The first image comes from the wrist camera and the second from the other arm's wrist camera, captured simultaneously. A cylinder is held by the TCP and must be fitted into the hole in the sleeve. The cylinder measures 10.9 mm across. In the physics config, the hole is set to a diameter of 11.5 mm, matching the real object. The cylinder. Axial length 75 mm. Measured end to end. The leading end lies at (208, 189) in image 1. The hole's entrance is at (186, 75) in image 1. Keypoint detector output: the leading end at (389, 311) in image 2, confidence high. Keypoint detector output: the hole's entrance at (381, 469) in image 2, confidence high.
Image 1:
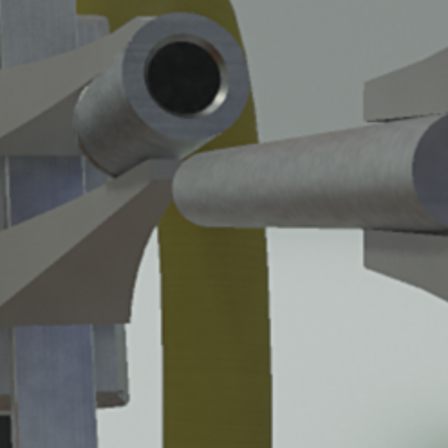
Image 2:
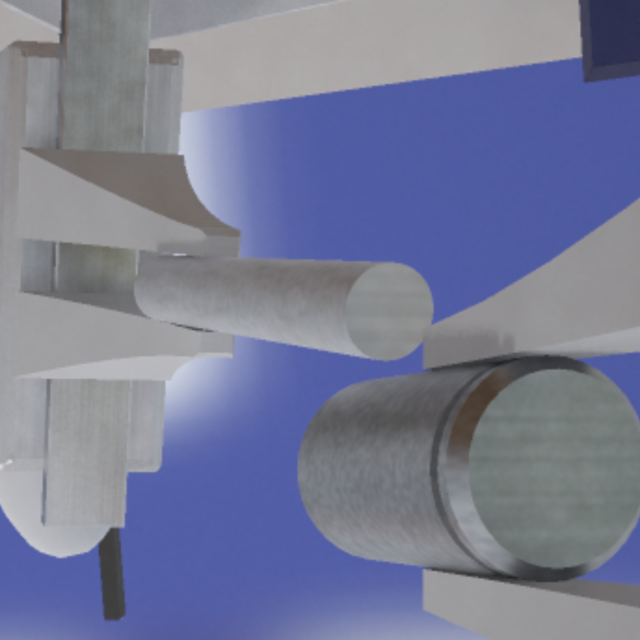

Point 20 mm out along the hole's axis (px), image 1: (232, 35)
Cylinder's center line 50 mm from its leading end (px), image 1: (350, 179)
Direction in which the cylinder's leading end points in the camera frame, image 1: [-0.14, 0.03, 0.99]
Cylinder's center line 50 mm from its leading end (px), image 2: (222, 294)
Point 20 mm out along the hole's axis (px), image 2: (307, 470)
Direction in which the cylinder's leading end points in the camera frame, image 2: [0.24, 0.17, -0.96]
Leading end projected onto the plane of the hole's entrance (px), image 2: (395, 310)
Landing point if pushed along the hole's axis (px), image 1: (205, 191)
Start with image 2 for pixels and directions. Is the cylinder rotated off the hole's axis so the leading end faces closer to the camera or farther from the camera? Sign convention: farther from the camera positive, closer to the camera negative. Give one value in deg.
0
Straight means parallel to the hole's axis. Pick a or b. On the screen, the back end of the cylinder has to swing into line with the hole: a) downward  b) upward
a
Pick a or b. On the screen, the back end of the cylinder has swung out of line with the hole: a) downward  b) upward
b
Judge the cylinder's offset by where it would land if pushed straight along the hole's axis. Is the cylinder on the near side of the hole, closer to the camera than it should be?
No
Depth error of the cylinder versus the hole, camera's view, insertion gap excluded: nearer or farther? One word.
farther
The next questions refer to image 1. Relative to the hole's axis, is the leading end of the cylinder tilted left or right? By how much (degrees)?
Right, 1°
